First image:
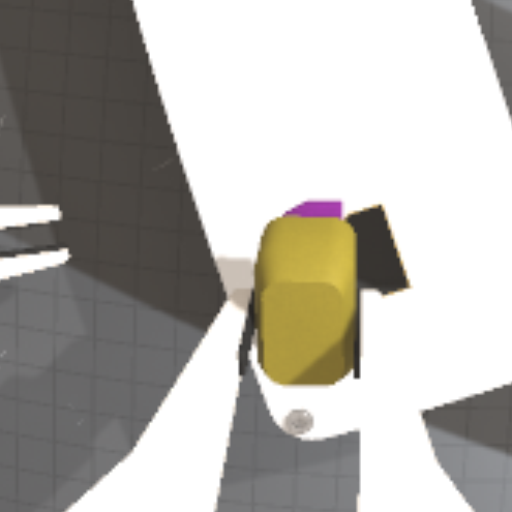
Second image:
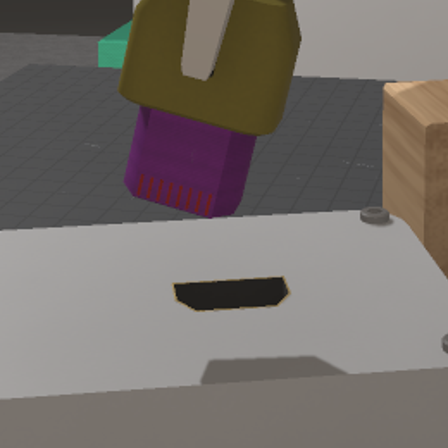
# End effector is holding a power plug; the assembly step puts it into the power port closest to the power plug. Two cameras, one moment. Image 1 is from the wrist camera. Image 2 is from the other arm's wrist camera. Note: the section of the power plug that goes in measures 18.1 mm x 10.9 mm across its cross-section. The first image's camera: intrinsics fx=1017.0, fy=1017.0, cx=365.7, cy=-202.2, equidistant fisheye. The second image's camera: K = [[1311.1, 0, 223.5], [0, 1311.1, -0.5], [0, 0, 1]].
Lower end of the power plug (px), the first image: (313, 243)
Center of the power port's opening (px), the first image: (368, 254)
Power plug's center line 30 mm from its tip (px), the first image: (304, 321)
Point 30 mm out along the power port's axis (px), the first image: (365, 288)
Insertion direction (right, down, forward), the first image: [0.02, 0.24, 0.97]
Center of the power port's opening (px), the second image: (232, 294)
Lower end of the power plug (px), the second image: (179, 196)
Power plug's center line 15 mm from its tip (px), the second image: (200, 107)
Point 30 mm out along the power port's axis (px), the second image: (229, 119)
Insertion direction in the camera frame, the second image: [0.02, 0.98, 0.19]
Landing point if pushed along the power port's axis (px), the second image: (182, 316)
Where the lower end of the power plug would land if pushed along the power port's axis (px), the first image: (320, 224)
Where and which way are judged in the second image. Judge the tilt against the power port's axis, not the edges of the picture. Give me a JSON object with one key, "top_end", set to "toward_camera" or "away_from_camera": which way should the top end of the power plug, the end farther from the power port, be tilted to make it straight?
{"top_end": "away_from_camera"}
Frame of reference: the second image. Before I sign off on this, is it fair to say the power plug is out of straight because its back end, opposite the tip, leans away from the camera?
No
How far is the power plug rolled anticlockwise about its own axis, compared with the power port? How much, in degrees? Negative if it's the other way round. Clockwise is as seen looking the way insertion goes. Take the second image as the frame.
-18
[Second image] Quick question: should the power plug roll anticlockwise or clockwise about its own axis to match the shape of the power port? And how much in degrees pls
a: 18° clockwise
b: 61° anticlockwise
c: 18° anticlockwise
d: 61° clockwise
c
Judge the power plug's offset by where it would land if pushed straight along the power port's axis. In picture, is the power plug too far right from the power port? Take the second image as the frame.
No
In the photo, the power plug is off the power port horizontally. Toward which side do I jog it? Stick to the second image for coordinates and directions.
The right side
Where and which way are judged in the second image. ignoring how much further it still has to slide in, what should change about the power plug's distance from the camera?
make it farther
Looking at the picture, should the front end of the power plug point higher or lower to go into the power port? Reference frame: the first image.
lower
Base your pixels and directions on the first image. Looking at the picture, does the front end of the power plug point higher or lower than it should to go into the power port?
higher
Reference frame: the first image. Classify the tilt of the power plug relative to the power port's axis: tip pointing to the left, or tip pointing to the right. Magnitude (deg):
Left, 1°
